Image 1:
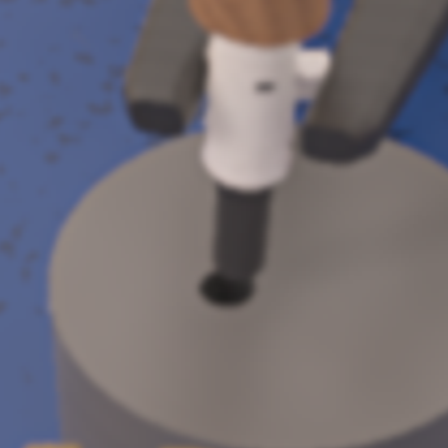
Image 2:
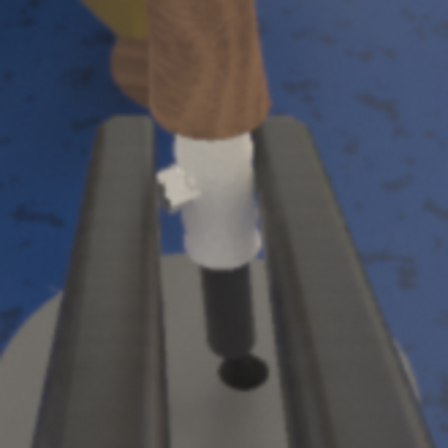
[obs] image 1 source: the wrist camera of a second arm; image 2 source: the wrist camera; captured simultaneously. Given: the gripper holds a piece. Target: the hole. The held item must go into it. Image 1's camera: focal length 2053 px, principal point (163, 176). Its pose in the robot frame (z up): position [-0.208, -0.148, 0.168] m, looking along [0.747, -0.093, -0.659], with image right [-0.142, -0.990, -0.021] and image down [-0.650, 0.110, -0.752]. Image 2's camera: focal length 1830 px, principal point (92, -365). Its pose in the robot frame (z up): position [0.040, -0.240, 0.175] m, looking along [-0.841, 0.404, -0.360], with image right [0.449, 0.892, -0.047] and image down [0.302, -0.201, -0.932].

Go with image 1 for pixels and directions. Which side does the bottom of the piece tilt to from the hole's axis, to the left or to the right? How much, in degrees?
left, 3.0°
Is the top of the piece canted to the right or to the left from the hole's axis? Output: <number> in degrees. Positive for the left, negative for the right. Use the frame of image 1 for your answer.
-3.0
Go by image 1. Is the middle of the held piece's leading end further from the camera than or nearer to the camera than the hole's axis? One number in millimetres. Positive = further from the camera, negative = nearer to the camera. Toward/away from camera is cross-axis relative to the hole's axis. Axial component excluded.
-0.4
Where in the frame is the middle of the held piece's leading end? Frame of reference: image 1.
(238, 262)
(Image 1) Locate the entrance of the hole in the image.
(227, 287)
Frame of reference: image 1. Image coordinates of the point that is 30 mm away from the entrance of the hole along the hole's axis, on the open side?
(227, 10)
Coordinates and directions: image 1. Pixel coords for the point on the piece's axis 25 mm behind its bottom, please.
(256, 32)
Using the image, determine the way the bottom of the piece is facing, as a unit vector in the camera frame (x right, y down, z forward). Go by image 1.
[-0.03, 0.74, 0.67]
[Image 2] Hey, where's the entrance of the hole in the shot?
(243, 371)
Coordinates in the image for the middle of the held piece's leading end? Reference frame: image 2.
(231, 343)
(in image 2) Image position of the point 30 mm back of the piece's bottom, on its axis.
(207, 85)
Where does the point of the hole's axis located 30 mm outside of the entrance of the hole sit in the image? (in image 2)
(237, 115)
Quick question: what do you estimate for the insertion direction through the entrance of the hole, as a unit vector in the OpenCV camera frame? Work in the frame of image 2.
[0.05, 0.93, 0.36]
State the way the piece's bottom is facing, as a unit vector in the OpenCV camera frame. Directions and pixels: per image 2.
[0.10, 0.93, 0.36]
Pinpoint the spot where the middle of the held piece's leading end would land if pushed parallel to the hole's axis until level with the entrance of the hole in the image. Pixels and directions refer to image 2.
(232, 371)
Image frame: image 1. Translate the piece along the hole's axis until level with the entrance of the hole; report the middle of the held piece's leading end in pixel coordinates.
(238, 291)
